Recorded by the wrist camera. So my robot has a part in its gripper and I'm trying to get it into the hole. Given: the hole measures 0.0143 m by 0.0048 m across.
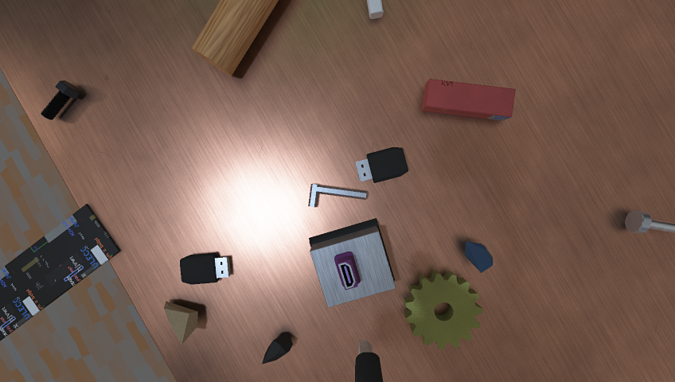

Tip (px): (364, 356)
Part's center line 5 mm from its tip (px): (365, 367)
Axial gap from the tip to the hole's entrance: 90.6 mm
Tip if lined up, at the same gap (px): (348, 362)
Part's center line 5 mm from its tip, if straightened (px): (365, 364)
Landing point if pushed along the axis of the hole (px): (356, 271)
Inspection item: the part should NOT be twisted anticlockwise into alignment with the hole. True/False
False
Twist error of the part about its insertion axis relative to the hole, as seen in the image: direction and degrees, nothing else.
clockwise 17°
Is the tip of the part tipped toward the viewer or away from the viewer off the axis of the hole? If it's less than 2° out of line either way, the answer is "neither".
Toward
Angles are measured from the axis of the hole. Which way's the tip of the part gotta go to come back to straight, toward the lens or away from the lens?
Away
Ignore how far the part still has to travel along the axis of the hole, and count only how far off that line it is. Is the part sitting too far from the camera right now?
No
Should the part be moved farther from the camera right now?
Yes
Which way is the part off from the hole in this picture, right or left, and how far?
Right, 5.8 mm
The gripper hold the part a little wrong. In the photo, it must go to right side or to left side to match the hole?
Left side
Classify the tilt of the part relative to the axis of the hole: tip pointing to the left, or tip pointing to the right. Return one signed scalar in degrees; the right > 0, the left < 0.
-1
